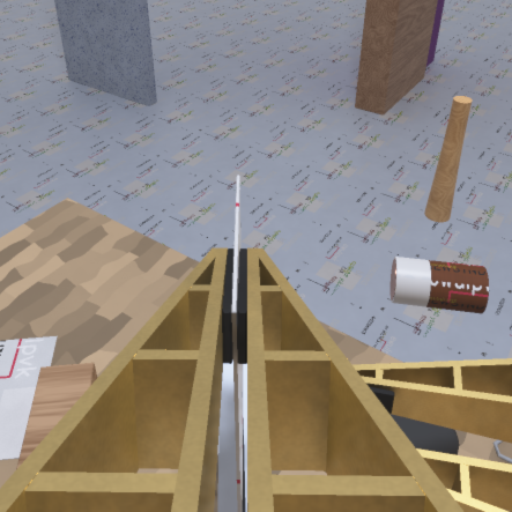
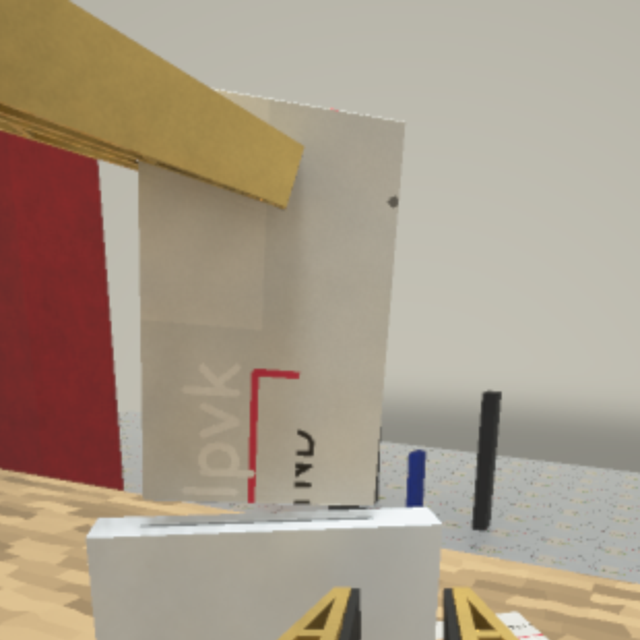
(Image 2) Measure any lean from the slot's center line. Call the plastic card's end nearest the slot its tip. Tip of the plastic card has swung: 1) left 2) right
1

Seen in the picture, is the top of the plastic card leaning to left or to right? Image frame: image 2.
right
